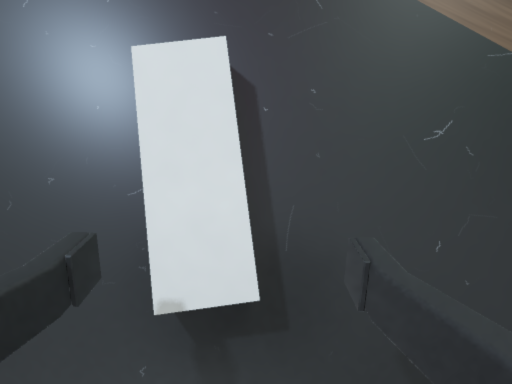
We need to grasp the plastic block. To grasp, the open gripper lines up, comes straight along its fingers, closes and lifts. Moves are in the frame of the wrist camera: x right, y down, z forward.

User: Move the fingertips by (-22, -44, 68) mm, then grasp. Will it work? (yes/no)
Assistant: yes

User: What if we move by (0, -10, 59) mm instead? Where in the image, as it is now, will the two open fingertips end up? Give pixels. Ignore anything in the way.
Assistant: (145, 218) and (319, 221)

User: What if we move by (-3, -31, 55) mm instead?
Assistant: (138, 181) and (316, 185)

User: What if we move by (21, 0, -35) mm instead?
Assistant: (118, 276) and (444, 281)

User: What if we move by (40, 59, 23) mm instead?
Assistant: (206, 373) and (418, 375)

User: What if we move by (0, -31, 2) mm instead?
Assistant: (101, 177) and (345, 182)

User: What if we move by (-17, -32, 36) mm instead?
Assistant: (98, 177) and (294, 182)

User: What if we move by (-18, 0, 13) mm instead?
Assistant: (70, 250) and (296, 254)
